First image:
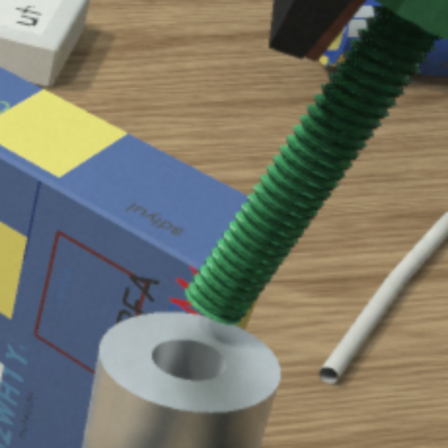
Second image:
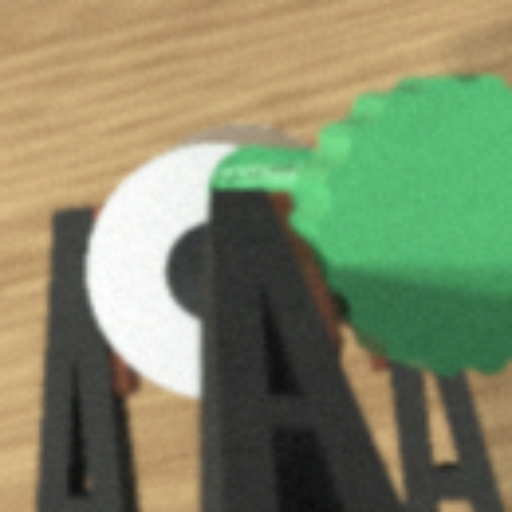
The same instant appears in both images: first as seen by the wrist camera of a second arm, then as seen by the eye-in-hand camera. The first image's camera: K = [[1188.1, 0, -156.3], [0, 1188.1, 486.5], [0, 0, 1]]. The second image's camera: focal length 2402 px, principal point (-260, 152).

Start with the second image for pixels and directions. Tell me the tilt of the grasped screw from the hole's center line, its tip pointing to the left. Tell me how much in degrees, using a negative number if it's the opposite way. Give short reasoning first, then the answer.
Tip at (252, 192)
30 mm back along its center line: (386, 213)
If it were straight, that would be at (225, 228)
The difference has a component of 159.6 px to the right
At about 14.95 px/mm, that's 159.6 / 14.95 = 10.7 mm
Its tail end leans asin(10.7 / 30) = 21° that way, so its tip points to the left
Final answer: 21
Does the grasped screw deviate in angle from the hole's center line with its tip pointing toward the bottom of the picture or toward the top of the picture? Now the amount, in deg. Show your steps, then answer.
Tip at (252, 192)
30 mm back along its center line: (386, 213)
If it were straight, that would be at (225, 228)
The difference has a component of 16.0 px toward the top of the picture
At about 14.39 px/mm, that's 16.0 / 14.39 = 1.1 mm
Its tail end leans asin(1.1 / 30) = 2° that way, so its tip points toward the bottom of the picture
Final answer: Down, 2 degrees
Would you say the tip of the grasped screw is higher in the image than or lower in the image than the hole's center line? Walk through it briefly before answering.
Tip at (252, 192), hole at (217, 272)
Gap along the axis ≈ 3.3 mm
Pushed straight in, it lands at (254, 189)
Its miss has a component of 83.7 px toward the top of the picture
Scale that way ≈ 11.98 px/mm
Offset = 83.7 / 11.98 = 7.0 mm
Final answer: Higher
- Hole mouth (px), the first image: (188, 359)
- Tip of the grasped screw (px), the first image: (212, 306)
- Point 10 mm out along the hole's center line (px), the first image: (205, 287)
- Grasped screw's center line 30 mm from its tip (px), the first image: (365, 83)
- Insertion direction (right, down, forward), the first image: [-0.01, 0.76, 0.64]
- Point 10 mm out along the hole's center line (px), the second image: (208, 286)
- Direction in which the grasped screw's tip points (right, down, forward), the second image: [-0.09, -0.03, 1.00]
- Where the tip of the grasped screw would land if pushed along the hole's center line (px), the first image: (206, 329)
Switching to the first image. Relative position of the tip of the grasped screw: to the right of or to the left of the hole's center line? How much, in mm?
Right, 1.3 mm
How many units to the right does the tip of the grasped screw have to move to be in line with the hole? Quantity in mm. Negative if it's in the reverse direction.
-1.3
